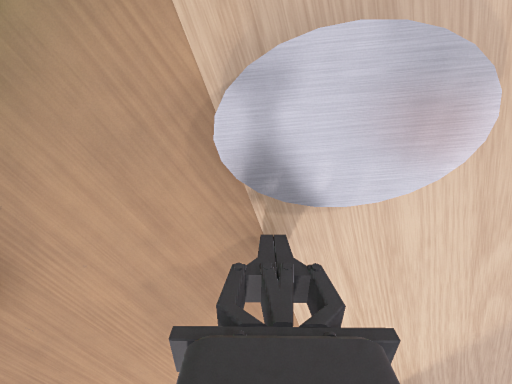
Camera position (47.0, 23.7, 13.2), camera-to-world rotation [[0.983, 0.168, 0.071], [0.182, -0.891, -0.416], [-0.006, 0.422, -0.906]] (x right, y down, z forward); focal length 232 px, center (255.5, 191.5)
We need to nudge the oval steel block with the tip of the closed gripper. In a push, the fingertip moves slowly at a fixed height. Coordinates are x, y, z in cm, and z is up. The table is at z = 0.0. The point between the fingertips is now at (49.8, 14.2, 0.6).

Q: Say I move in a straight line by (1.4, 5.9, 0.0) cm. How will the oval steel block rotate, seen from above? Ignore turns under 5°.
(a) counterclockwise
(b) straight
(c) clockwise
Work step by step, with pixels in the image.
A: The push goes from (272, 246) to (319, 167).
In the image, it goes mostly up.
The center of mass is at (347, 125).
The push's line passes through the center of mass.
Pushing up, through the center of mass, slides it with almost no turn.
Answer: b

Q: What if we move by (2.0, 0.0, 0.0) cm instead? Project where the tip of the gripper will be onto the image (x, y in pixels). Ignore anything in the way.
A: (301, 251)

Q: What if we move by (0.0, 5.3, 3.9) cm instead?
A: (304, 206)

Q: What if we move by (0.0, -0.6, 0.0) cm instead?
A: (270, 254)

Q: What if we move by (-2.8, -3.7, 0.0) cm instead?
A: (223, 281)
